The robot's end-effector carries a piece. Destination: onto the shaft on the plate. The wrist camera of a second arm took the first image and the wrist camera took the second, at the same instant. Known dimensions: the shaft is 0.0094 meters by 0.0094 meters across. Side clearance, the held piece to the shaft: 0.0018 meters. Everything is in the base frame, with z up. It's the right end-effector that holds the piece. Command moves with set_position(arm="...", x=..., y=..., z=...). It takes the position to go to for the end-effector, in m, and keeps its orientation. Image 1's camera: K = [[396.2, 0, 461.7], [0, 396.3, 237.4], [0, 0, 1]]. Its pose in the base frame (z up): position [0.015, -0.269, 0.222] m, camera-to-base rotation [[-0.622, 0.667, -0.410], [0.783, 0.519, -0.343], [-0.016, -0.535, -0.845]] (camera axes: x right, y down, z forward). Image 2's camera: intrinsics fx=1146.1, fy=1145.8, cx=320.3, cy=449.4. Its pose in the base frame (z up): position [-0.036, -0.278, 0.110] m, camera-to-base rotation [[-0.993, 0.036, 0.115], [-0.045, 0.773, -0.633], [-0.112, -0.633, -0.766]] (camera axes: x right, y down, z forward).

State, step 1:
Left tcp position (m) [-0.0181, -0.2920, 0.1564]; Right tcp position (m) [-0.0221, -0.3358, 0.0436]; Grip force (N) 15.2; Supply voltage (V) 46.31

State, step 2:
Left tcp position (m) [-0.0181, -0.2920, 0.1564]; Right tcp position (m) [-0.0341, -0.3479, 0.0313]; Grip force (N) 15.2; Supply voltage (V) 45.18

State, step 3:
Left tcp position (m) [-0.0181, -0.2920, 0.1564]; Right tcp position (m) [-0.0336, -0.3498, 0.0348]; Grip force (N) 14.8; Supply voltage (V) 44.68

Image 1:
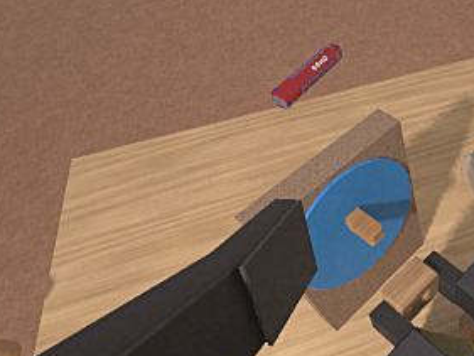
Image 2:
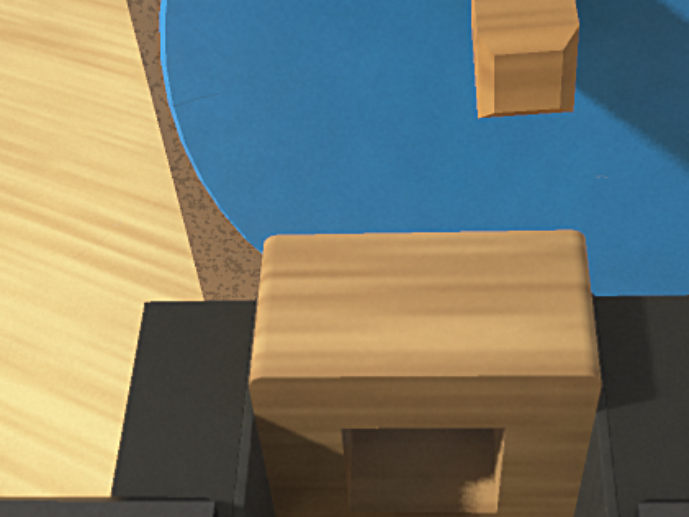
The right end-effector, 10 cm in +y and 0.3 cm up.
set_position(arm="right", x=-0.0336, y=-0.2498, z=0.0378)

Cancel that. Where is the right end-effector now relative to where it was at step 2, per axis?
[0.0005, -0.0019, 0.0035]
